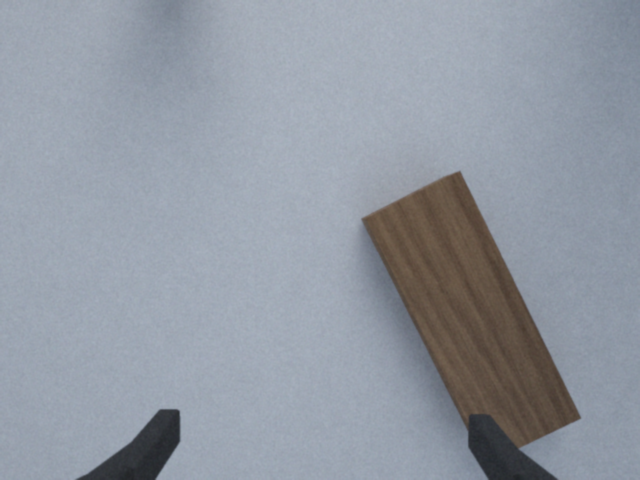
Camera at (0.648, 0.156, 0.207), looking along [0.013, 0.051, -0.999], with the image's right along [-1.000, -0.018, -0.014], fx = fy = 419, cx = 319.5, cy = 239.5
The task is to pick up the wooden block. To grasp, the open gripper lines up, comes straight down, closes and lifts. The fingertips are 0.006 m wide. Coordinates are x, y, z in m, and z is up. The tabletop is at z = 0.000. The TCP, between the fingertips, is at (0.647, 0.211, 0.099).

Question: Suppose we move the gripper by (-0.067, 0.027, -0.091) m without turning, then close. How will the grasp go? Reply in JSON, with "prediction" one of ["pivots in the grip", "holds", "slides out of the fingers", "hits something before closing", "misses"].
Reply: {"prediction": "hits something before closing"}

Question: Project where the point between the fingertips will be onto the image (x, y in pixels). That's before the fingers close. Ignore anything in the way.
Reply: (462, 391)

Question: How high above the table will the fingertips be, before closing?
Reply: 0.008 m

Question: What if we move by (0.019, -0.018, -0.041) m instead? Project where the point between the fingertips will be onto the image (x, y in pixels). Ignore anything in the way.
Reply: (272, 321)

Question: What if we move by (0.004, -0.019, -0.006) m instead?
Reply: (309, 348)

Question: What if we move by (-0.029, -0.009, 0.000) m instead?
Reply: (432, 397)
